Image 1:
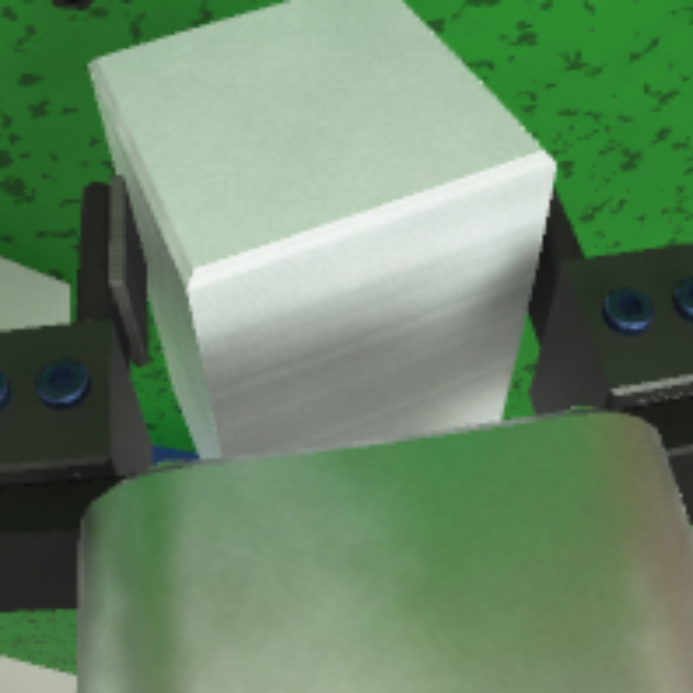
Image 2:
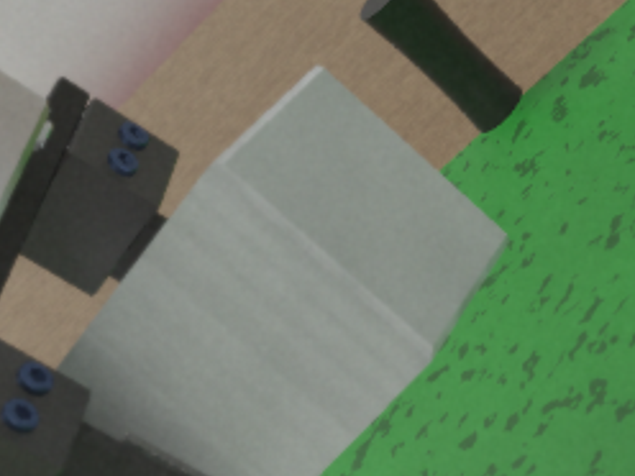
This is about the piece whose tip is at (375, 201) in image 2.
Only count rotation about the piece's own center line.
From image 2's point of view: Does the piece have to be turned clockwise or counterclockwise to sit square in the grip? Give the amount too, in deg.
counterclockwise, 16°

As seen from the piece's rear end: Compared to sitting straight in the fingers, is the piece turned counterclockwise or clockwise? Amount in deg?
counterclockwise, 16°

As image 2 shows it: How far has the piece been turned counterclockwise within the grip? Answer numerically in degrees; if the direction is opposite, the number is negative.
-16

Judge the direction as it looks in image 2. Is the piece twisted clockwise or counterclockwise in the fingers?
clockwise

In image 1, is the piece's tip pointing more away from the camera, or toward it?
away
